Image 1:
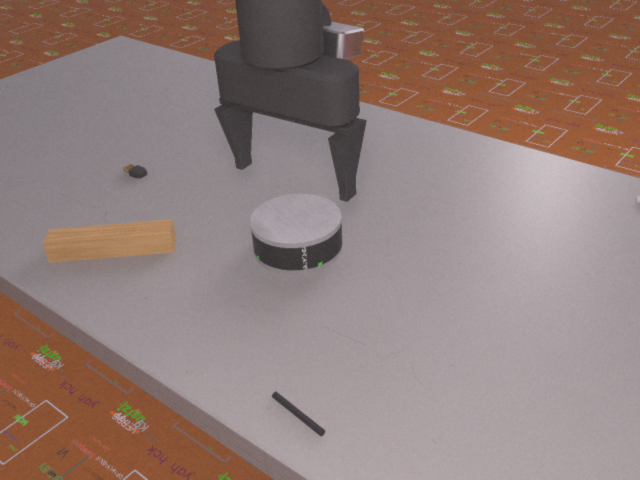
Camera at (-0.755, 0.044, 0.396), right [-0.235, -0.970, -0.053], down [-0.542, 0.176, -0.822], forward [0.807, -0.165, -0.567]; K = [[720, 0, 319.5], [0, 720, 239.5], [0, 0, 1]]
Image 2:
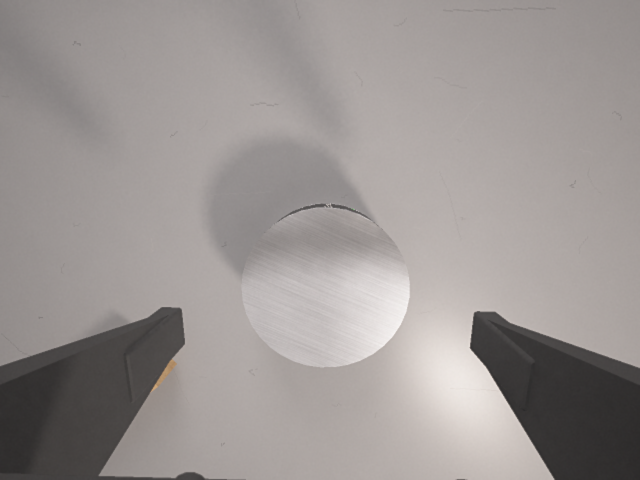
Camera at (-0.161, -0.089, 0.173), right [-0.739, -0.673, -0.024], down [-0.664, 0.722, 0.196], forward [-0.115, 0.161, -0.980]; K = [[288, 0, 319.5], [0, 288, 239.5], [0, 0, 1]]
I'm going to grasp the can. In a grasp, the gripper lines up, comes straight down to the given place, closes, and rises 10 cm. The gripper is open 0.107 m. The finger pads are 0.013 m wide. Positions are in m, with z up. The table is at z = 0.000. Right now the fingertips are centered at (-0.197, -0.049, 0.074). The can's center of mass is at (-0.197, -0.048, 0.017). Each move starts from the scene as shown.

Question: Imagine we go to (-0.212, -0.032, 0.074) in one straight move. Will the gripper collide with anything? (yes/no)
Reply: no

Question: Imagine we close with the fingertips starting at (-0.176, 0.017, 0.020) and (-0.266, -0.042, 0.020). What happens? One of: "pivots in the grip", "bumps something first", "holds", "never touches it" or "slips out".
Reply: slips out

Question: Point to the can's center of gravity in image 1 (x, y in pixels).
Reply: (296, 232)
